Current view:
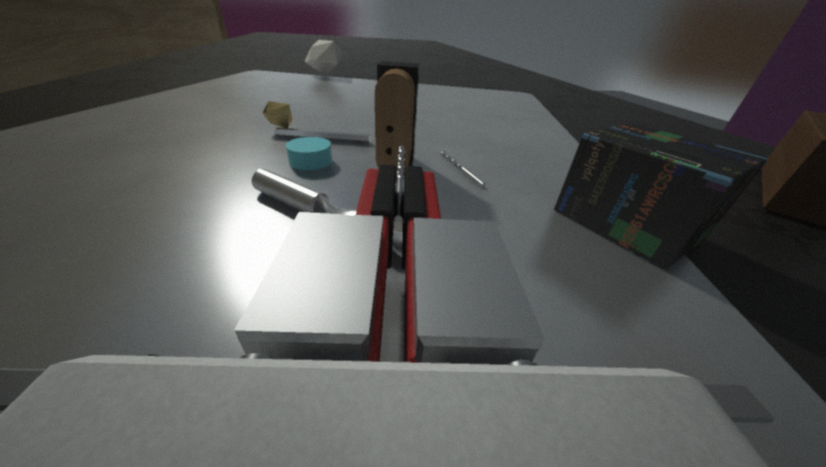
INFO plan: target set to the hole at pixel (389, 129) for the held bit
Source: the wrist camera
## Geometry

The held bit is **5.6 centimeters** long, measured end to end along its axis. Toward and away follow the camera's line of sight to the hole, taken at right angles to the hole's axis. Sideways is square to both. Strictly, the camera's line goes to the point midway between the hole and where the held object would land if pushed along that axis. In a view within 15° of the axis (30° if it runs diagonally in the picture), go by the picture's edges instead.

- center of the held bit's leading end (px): (402, 148)
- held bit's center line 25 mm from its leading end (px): (400, 173)
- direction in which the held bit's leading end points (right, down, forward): [0.00, -0.63, 0.77]
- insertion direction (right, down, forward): [0.07, -0.58, 0.81]
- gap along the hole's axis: 31.6 mm
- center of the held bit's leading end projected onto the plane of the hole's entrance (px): (407, 128)
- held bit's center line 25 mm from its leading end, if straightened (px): (396, 169)

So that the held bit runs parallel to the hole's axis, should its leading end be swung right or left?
right

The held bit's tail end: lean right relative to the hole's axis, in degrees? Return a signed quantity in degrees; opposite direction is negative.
5

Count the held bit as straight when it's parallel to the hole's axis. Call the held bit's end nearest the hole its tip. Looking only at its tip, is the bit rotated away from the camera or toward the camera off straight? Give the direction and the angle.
Toward the camera, 2°

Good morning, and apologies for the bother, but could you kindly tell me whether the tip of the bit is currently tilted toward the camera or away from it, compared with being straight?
Toward

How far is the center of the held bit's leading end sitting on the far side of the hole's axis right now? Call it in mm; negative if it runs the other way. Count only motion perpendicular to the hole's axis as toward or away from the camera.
-4.4

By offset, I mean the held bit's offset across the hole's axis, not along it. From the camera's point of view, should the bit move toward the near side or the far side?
Toward the far side.

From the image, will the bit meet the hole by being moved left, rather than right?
Yes
